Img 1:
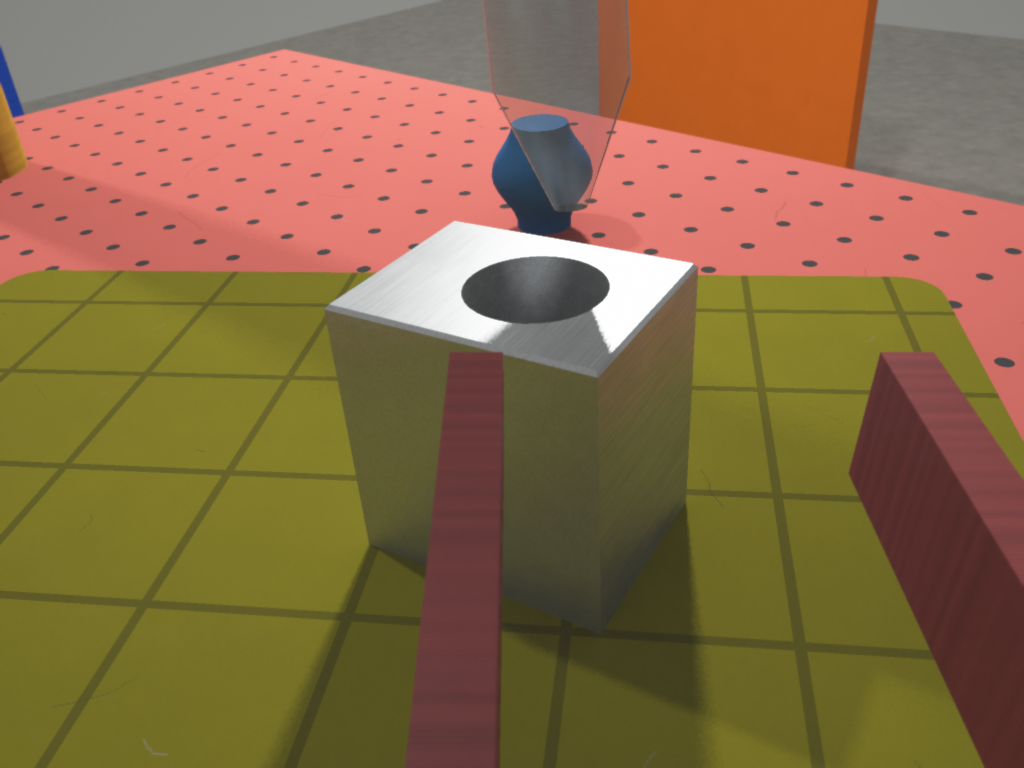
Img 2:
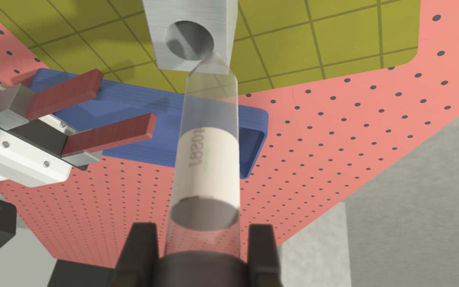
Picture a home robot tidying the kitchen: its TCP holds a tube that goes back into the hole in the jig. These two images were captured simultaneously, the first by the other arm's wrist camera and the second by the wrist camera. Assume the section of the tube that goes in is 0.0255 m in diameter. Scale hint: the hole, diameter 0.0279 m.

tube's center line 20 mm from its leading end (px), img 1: x=562, y=100
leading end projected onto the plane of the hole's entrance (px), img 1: x=572, y=255
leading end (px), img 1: x=570, y=207
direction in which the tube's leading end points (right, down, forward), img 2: [0.00, -0.77, 0.64]

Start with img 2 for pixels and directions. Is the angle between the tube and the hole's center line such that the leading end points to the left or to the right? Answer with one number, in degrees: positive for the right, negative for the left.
-4

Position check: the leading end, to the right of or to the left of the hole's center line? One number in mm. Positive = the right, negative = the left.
15

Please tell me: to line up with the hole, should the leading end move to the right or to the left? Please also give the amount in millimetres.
15 mm left
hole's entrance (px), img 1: x=535, y=287
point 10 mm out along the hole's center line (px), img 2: x=186, y=54
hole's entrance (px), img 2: x=189, y=41
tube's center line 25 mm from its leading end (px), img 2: x=211, y=87

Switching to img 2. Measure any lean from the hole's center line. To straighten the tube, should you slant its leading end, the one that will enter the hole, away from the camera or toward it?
toward

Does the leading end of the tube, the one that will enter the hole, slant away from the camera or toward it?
away
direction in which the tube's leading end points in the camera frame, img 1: [0.10, 0.91, 0.41]
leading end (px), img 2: x=213, y=56
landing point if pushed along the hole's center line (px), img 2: x=216, y=44
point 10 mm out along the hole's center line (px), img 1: x=532, y=237

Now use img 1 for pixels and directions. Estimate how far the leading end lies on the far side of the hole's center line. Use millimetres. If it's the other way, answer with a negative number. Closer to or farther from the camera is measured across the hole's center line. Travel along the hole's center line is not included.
13
